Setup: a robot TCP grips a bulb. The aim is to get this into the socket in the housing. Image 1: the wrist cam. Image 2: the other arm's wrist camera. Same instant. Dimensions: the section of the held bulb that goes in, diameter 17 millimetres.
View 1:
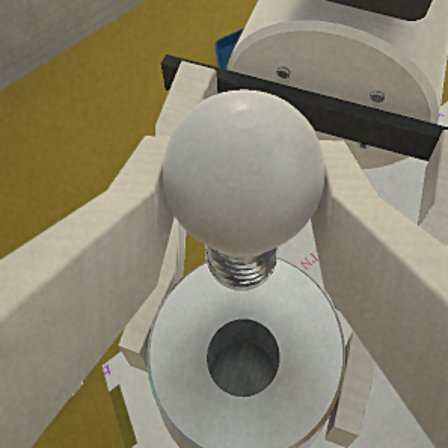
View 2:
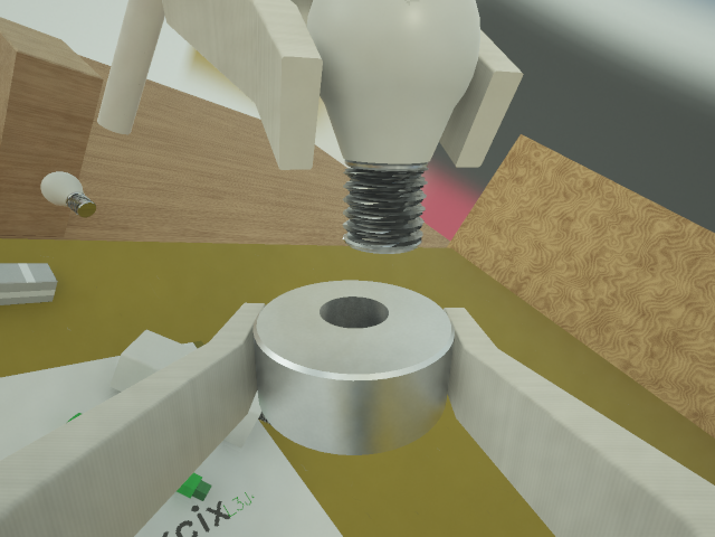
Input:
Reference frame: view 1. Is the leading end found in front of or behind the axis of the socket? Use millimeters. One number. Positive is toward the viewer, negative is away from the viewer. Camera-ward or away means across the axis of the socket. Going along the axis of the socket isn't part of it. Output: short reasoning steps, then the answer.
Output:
View 1: leading end at (241,257), socket at (243,356)
View 2: leading end at (382,242), socket at (354,311)
Let g be the gap along the axis, d the offset away from view 1's camera, and s the offset to the right in view 1
s ≈ -1.3 mm
In view 1 it looks 20.9 mm out along the axis: 0.29 g + 0.96 d + 0.01 s = 20.9
In view 2 it looks 14.6 mm out along the axis: 0.89 g - 0.43 d - 0.13 s = 14.6
Solving: g = 23.3 mm, d = 14.7 mm
So: -14.7
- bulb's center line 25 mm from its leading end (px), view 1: (243,201)
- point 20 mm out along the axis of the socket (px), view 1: (244,326)
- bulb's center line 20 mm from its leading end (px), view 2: (387,142)
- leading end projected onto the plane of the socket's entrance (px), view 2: (377,338)
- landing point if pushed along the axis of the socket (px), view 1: (240,297)
